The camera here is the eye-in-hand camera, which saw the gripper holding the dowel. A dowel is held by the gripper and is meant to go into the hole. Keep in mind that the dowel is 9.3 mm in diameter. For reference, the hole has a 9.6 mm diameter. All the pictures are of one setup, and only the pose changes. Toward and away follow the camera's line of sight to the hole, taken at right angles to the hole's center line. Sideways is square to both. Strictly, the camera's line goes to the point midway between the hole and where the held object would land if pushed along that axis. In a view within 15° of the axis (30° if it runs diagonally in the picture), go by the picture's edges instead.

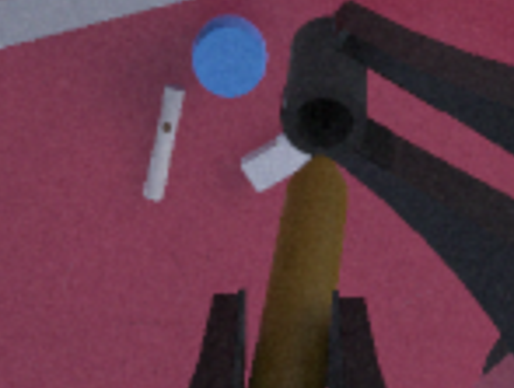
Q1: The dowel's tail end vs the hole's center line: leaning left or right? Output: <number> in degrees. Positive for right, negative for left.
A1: -3
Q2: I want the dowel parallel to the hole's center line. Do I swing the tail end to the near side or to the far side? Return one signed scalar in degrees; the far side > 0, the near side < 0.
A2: -2
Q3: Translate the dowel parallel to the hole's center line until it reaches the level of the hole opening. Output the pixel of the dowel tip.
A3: (323, 123)

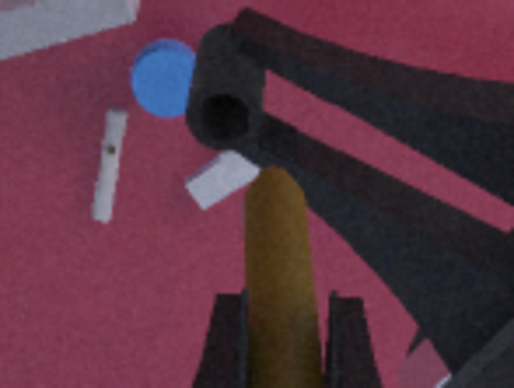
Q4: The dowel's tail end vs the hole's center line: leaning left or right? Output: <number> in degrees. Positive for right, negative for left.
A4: 3
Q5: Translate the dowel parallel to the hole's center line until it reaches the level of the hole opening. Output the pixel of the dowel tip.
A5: (275, 98)

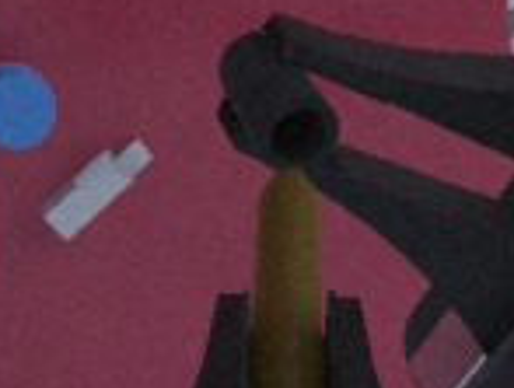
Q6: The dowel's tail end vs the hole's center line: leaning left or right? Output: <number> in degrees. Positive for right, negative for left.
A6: -16
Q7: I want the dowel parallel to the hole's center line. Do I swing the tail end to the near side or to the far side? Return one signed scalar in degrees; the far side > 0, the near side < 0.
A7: 9
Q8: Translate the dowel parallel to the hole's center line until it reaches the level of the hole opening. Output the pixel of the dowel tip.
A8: (274, 154)

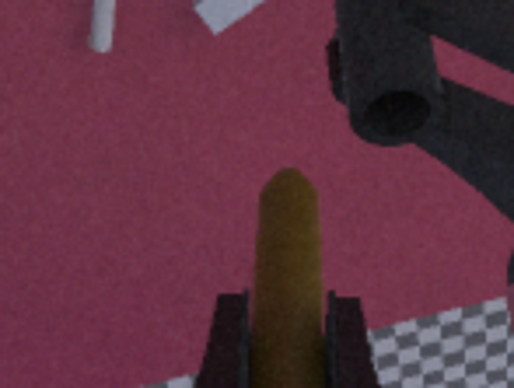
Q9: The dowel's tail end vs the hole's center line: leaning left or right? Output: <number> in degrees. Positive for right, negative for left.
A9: -2
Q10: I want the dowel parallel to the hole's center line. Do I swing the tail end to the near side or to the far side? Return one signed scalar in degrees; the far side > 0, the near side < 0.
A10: 17
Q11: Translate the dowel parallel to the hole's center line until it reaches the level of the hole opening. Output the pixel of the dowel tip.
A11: (288, 176)

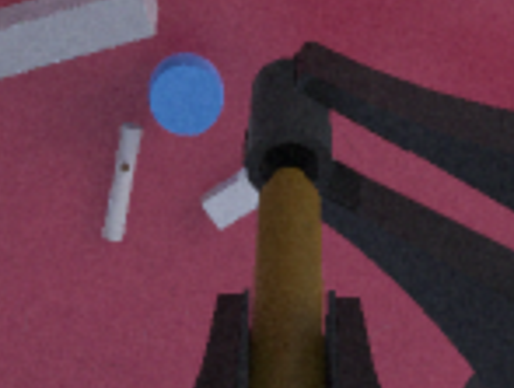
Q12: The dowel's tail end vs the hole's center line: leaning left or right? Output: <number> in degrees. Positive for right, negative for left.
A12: 0
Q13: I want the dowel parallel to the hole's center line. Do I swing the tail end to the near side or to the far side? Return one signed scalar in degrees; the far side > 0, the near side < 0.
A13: 0
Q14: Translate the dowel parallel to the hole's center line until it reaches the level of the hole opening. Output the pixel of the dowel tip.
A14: (289, 168)
